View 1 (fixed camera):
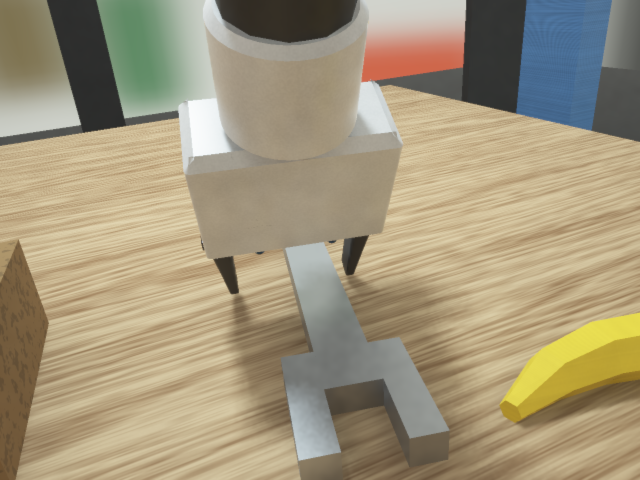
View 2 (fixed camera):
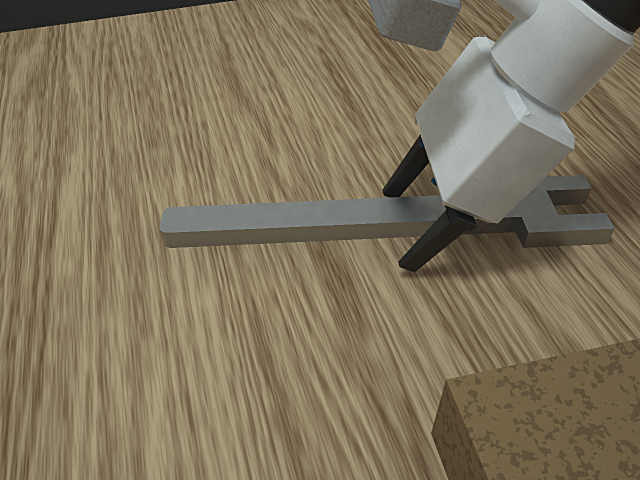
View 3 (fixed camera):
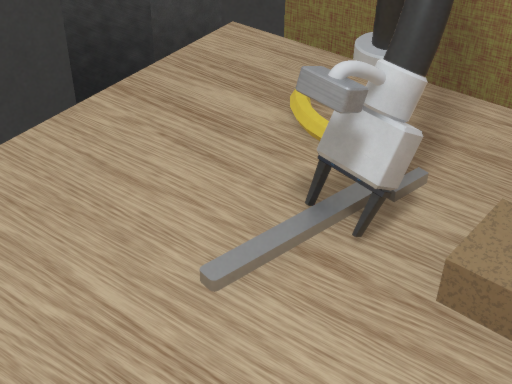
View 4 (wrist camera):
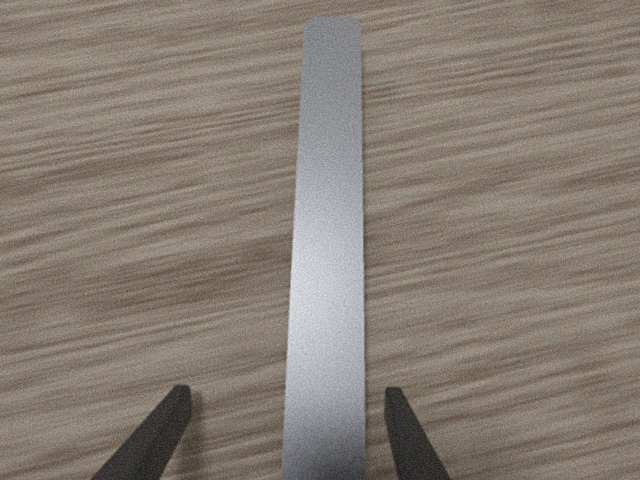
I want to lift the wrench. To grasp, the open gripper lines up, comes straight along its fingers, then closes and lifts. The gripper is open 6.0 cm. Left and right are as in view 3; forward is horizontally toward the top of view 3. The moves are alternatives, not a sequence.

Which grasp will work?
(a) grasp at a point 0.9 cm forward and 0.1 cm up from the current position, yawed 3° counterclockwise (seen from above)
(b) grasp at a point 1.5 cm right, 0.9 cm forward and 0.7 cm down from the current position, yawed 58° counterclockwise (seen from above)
(a)

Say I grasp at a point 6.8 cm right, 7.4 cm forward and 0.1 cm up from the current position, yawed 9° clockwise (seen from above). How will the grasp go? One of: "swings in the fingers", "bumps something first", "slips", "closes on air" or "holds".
swings in the fingers

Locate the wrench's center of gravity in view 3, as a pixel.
(327, 213)

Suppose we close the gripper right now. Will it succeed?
Yes

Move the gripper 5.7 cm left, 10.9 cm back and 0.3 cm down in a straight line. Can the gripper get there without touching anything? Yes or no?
No

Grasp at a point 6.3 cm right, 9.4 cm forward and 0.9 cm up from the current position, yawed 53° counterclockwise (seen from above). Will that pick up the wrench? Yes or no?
No

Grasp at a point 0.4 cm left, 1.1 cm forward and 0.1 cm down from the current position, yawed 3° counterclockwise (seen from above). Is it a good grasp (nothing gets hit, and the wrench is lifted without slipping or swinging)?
Yes

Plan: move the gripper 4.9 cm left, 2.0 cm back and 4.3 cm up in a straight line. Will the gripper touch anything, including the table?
No.

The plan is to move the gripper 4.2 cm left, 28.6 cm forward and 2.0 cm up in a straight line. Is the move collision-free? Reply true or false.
false

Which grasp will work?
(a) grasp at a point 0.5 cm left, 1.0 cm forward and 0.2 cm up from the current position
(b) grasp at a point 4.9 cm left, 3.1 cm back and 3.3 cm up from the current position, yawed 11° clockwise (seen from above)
(a)
